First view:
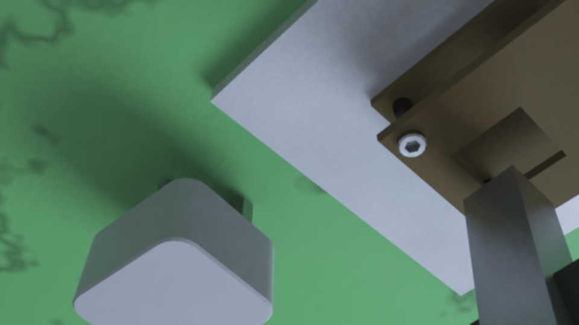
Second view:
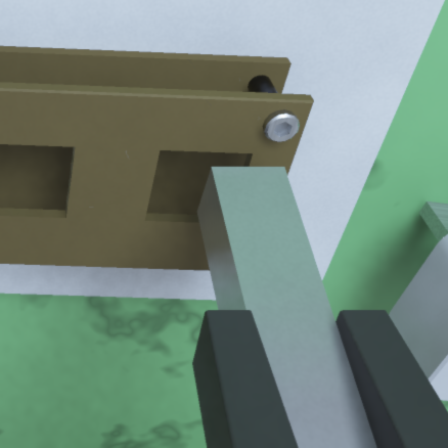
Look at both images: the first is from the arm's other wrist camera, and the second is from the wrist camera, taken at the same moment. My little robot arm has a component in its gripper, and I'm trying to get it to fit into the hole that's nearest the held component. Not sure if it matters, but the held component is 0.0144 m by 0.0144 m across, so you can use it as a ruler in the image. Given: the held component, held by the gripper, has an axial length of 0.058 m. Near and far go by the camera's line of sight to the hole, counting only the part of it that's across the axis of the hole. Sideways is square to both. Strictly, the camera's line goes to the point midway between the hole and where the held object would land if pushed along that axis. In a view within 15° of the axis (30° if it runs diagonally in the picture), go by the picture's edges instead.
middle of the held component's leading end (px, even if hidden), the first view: (507, 200)
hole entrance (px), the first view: (508, 155)
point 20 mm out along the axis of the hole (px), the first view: (532, 213)
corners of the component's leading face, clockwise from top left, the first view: (467, 198), (511, 166), (548, 202), (502, 232)
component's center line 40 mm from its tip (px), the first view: (535, 318)
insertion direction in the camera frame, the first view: [0.00, -0.61, 0.79]
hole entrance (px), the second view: (196, 188)
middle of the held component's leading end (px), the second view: (238, 187)
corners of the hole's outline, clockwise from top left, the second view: (159, 150), (252, 153), (231, 223), (144, 220)
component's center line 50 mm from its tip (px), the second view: (303, 428)
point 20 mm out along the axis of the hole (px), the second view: (218, 253)
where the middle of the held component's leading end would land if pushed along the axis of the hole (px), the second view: (231, 168)
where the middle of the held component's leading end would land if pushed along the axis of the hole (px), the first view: (500, 183)
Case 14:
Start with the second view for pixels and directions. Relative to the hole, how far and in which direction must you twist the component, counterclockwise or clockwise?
Twist it 3° clockwise.
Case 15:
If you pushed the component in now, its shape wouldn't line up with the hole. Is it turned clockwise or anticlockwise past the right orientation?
It's turned anticlockwise past it.
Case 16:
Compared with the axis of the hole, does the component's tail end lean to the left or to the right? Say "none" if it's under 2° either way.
left
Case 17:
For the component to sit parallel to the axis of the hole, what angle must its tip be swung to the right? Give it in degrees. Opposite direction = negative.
-5
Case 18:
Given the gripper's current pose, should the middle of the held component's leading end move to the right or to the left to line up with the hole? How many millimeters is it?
left, 8 mm
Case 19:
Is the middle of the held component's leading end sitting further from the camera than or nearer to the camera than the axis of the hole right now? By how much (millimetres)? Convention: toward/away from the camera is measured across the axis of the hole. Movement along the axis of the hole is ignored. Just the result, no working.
nearer, 2 mm
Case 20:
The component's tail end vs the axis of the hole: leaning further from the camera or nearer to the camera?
further
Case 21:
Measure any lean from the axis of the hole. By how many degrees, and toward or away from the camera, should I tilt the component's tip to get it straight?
11 degrees, away from the camera.
